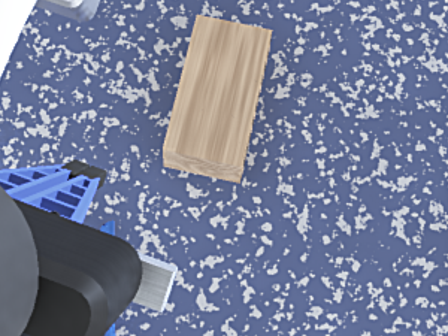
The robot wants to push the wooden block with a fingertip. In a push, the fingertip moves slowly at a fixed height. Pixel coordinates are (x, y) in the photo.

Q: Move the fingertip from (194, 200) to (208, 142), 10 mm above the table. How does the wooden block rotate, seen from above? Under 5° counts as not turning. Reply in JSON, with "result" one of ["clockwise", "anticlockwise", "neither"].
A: {"result": "neither"}

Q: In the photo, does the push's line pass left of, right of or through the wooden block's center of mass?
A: Through it

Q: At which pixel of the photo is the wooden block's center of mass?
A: (218, 98)

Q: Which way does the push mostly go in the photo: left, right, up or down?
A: up
